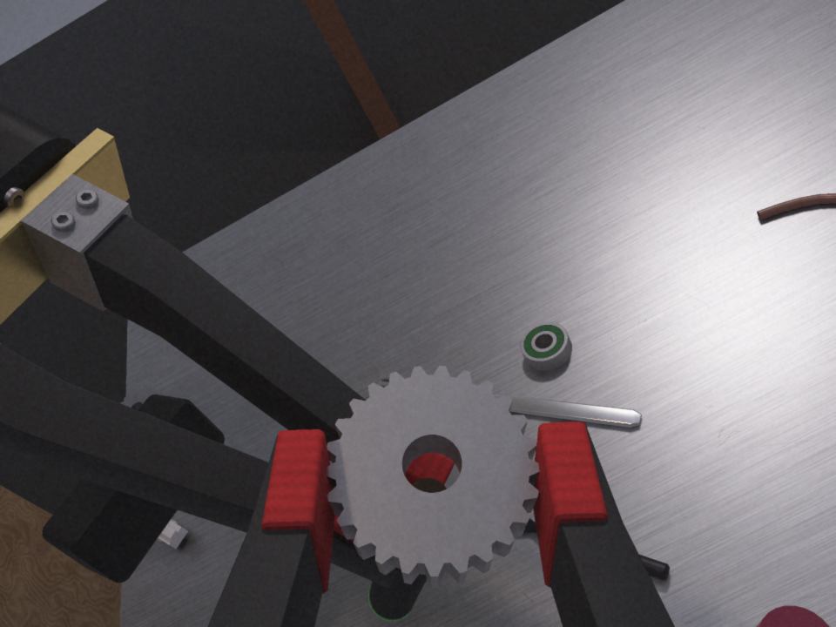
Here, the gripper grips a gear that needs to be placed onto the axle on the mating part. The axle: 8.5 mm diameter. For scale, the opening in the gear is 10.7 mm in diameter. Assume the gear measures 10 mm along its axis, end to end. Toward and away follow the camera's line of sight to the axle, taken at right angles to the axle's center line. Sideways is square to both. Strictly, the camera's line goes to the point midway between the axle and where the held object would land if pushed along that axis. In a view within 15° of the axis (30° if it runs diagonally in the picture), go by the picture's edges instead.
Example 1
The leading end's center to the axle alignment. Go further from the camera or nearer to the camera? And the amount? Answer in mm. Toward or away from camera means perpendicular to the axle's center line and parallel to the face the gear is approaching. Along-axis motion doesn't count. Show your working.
Leading end at [432, 479], axle at [428, 498]
Gap along the axis ≈ 6.8 mm
Pushed straight on, it lands at [428, 491]
Its miss has a component of 6.3 px further from the camera
Scale that way ≈ 4.87 px/mm
Offset = 6.3 / 4.87 = 1.3 mm
=> Nearer, 1.3 mm

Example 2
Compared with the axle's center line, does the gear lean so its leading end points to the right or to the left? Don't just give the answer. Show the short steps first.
Leading end at [432, 479]
10 mm back along its center line: [432, 463]
If it were straight, that would be at [439, 460]
The difference has a component of 6.2 px to the left
At about 5.62 px/mm, that's 6.2 / 5.62 = 1.1 mm
Its tail end leans asin(1.1 / 10) = 6° that way, so its leading end points to the right
=> Right

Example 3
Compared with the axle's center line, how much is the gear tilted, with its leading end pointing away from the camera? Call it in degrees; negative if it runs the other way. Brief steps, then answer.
Leading end at [432, 479]
10 mm back along its center line: [432, 463]
If it were straight, that would be at [439, 460]
The difference has a component of 5.1 px nearer to the camera
At about 5.25 px/mm, that's 5.1 / 5.25 = 1.0 mm
Its tail end leans asin(1.0 / 10) = 6° that way, so its leading end points further from the camera
=> +6

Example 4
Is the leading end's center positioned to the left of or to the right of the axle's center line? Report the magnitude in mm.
Left, 0.6 mm
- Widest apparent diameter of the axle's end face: 44 px
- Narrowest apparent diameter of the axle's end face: 41 px
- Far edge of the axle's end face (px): [435, 479]
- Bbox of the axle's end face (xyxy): [407, 478, 450, 520]
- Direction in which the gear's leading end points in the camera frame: [0.03, 0.50, 0.87]
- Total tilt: 8 deg
